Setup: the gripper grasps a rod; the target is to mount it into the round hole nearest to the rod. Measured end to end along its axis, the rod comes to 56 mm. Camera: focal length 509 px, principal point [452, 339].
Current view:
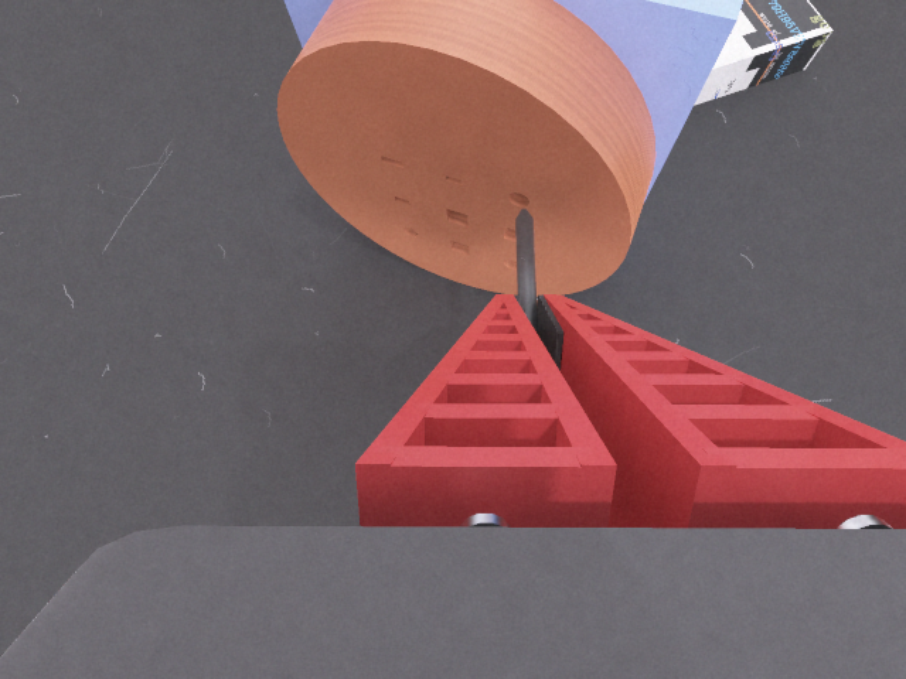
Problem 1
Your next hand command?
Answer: Swing the rod's tail end 22° to the left, pivoting on its leading end. Move the rod 0.25 cm to the left and 0.66 cm further from the camera. Then slide it straight in.
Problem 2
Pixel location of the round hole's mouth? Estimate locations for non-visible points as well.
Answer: [518, 199]
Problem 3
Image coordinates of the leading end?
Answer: [523, 210]
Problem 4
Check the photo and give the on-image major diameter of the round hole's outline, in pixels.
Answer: 22
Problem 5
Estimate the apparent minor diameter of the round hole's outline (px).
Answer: 13
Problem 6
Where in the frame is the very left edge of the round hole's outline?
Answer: [508, 195]
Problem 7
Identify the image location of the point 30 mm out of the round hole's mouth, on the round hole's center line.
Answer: [484, 284]
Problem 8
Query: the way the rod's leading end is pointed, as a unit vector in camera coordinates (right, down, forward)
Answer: [0.00, -0.97, 0.26]
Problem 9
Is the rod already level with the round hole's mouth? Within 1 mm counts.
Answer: no
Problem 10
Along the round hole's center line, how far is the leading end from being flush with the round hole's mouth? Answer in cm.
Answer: 0.68 cm
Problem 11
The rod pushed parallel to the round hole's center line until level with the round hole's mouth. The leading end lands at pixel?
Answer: [531, 191]
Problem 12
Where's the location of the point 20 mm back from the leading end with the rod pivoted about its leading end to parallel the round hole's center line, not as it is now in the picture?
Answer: [500, 268]
